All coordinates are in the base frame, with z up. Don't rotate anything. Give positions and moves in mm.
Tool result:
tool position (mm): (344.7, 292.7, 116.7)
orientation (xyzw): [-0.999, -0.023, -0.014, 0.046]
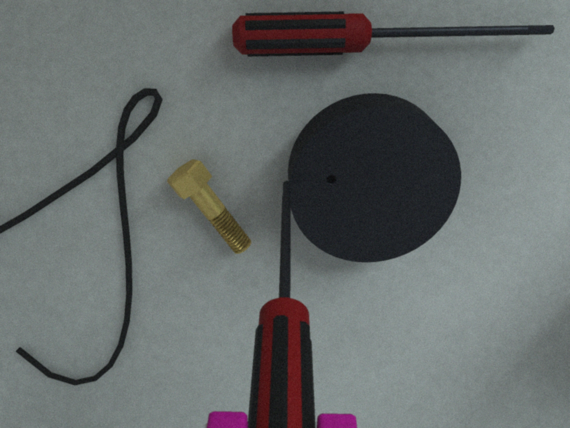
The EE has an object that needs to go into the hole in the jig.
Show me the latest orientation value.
[-0.999, -0.023, -0.014, 0.046]
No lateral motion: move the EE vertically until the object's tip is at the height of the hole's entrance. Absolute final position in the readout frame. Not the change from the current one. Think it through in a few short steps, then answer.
Now at (344.7, 292.7, 116.7)
Move by (0.0, 0.0, -1.3)
x: 344.7 + 0.0 = 344.7
y: 292.7 + 0.0 = 292.7
z: 116.7 - 1.3 = 115.4
Final answer: (344.7, 292.7, 115.4)
